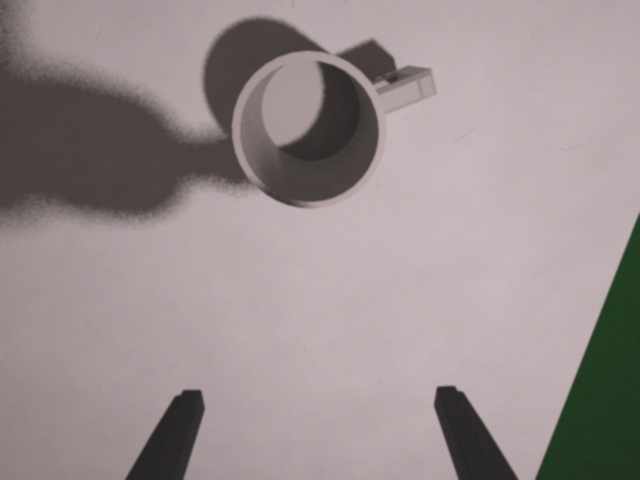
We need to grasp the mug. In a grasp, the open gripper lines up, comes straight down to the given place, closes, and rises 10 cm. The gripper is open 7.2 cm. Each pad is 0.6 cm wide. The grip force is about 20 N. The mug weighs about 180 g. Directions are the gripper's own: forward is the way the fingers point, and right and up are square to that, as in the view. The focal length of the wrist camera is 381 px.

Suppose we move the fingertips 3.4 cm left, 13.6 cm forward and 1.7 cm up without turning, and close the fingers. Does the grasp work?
No

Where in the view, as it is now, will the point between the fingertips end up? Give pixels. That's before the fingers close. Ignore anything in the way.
(260, 198)
